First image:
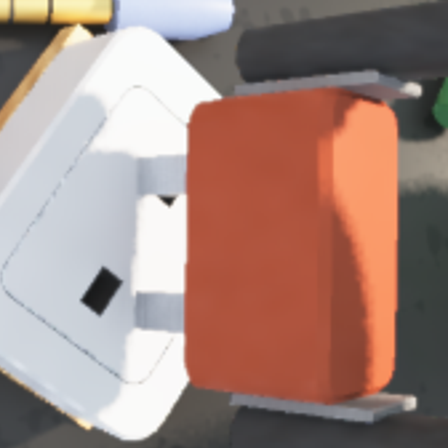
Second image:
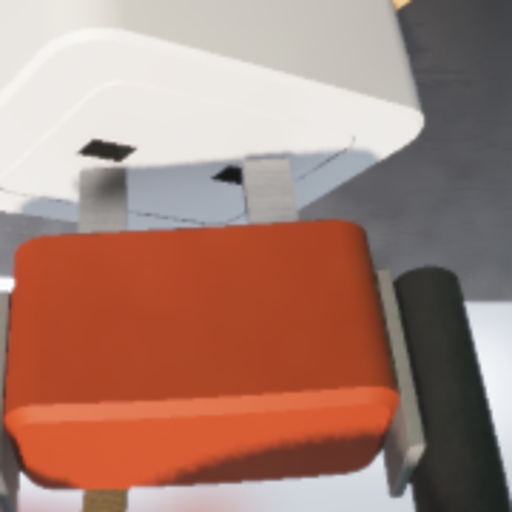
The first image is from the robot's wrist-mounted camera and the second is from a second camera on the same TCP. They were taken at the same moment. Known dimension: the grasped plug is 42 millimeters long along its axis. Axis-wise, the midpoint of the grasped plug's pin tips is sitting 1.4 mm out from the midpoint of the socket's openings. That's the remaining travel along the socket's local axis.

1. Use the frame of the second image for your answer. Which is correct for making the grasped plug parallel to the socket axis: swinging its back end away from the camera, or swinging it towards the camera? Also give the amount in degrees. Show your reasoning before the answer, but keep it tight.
If it were straight, the grasped plug would be seen about 65° from end-on
It's seen about 49° from end-on
Its back end leans 65 - 49 = 16° towards the camera, so its leading end points away from the camera
Answer: 16° away

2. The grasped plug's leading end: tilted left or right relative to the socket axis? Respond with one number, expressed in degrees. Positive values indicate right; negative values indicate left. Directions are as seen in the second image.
2

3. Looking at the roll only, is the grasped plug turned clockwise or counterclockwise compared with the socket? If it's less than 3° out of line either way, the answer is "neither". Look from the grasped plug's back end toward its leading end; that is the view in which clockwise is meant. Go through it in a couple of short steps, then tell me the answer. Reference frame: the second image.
Across its leading end, its midline runs from (80, 177) to (287, 165)
Matched to the socket, that would run from (93, 135) to (266, 203)
So it's rolled about 34° counterclockwise
Answer: counterclockwise
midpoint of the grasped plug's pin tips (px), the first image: (142, 243)
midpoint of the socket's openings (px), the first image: (137, 236)
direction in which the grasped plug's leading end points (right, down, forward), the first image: [-0.75, 0.00, 0.66]
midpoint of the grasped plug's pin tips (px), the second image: (184, 171)
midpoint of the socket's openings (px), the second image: (175, 164)
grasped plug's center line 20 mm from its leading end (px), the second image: (192, 292)
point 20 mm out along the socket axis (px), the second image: (192, 302)
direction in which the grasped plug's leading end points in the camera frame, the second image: [0.00, -0.71, 0.71]
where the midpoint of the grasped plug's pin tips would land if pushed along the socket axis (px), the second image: (182, 162)
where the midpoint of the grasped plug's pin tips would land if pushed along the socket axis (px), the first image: (138, 242)

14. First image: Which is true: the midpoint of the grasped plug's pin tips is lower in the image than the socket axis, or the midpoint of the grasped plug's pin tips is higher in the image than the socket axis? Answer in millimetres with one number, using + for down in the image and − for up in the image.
0.9

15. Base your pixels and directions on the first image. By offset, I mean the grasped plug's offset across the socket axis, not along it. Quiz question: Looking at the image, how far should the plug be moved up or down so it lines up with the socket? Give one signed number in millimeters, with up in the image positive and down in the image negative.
+0.9 mm

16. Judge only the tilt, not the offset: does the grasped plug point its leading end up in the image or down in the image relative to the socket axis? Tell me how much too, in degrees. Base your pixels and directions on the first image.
5° down
